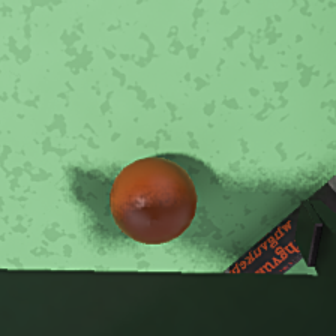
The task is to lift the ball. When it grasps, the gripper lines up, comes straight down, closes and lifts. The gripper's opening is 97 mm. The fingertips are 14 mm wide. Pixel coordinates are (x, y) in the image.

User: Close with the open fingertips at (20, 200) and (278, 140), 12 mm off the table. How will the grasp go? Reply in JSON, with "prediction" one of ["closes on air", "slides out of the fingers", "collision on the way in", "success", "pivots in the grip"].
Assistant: {"prediction": "success"}
